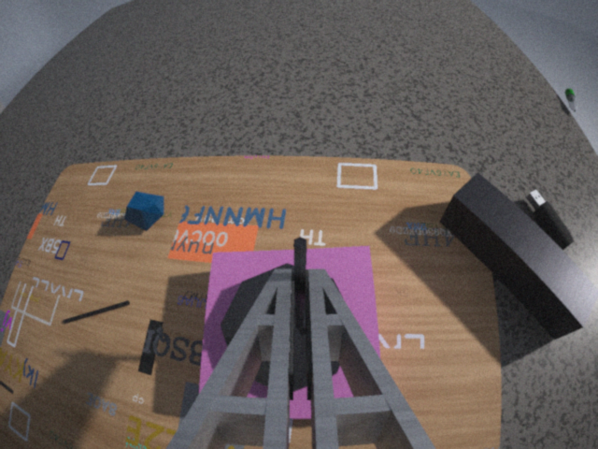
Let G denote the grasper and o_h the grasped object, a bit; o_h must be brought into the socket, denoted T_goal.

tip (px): (299, 326)
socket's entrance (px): (302, 331)
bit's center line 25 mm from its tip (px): (299, 301)
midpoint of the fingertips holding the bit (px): (299, 284)
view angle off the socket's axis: 13°
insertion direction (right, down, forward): [0.09, 0.53, 0.85]
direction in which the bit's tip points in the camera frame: [0.00, 0.61, 0.79]
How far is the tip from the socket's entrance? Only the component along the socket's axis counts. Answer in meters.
Can't tell exactly from nearly end-on: about 0.0000 to 0.0140 m. A side view would help.
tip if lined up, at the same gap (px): (300, 325)
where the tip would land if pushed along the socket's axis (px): (301, 332)
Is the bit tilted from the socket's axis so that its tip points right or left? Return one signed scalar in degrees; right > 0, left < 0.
-5
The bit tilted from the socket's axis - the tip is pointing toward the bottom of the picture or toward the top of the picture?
down
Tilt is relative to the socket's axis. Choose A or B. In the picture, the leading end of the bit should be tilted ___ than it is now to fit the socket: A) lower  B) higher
B
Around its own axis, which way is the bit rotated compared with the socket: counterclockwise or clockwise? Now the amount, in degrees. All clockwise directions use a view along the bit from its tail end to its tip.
Unclear from this view: probably between 6° clockwise and 24° counterclockwise. I'd look again from closer, or from another side.
